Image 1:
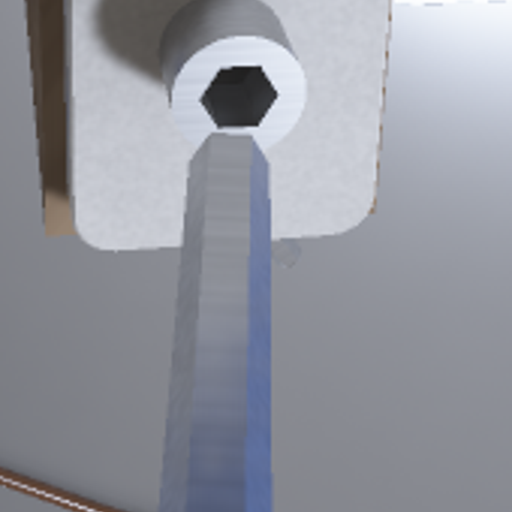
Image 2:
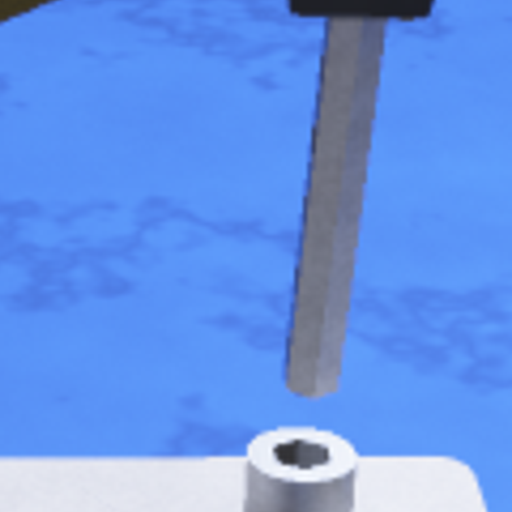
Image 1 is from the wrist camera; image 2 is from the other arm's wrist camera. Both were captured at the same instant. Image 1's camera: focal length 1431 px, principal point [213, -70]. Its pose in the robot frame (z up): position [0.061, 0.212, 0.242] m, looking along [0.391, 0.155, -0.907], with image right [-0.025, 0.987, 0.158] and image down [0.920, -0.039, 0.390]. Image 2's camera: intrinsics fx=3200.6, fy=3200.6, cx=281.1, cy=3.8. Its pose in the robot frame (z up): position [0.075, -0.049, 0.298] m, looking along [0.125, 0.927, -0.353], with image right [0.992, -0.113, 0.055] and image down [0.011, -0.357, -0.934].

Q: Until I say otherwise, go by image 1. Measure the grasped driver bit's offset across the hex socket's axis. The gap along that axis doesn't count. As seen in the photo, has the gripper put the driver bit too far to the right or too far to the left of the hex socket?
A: It has put it too far to the left.
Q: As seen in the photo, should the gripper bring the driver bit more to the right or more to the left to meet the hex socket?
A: It should bring it more to the right.
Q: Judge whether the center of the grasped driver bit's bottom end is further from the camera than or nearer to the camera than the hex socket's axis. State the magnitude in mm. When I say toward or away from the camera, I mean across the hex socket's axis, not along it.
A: Nearer, 0.7 mm
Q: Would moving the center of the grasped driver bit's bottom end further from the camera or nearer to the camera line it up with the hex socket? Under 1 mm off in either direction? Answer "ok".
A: ok
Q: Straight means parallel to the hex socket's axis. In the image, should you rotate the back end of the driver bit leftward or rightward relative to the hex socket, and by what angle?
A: Rightward, 11°
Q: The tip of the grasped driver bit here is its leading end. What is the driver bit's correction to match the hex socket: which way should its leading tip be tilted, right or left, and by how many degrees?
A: Left, 11 degrees
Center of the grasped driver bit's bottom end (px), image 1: [229, 160]
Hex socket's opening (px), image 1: [239, 97]
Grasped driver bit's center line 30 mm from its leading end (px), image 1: [217, 464]
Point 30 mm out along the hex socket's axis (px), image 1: [324, 341]
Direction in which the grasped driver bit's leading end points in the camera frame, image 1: [0.03, -0.41, 0.91]
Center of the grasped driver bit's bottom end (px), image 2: [310, 383]
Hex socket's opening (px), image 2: [301, 454]
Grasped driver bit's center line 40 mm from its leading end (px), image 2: [353, 40]
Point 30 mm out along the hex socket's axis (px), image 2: [319, 179]
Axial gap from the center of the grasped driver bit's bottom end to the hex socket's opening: 9.2 mm
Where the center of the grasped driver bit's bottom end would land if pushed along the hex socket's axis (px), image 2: [304, 465]
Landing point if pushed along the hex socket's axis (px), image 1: [210, 99]
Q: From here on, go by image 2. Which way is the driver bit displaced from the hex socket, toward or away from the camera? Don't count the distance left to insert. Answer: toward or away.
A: toward
